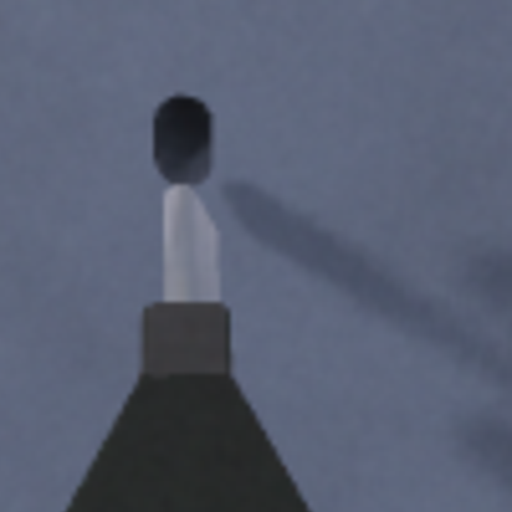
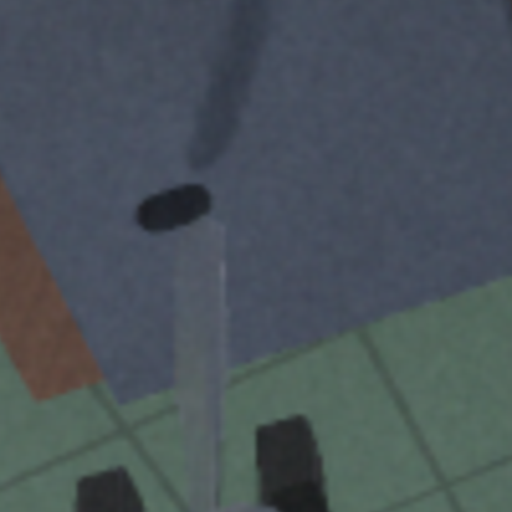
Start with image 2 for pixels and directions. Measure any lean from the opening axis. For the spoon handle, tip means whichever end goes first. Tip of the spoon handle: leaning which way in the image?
Right
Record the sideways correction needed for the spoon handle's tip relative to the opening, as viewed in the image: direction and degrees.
Left, 5°
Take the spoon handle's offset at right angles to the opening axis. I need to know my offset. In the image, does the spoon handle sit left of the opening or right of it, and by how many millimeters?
Right of it, 3.0 mm
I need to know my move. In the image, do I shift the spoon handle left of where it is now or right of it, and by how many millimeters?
Left of it, 3.0 mm
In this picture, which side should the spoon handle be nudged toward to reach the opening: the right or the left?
It should be nudged toward the left.
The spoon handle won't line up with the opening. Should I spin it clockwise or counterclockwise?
Spin it 28° clockwise.
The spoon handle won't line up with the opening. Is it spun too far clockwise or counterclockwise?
It's spun 28° too far counterclockwise.
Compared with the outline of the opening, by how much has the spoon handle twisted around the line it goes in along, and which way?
Anticlockwise, 28°.
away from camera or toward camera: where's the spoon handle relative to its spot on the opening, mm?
toward camera, 2.8 mm
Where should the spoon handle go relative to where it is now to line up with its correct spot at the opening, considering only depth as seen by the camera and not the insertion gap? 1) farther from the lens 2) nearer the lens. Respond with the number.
1
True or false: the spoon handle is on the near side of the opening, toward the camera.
True
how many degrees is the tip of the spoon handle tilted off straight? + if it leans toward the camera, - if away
-7°
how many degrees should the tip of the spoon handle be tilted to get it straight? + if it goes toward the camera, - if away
+7°
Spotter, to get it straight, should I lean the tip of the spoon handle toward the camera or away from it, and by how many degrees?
Toward the camera, 7°
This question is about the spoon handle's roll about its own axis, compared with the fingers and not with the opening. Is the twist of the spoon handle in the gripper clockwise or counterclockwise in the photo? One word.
counterclockwise
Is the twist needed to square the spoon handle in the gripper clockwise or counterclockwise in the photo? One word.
clockwise
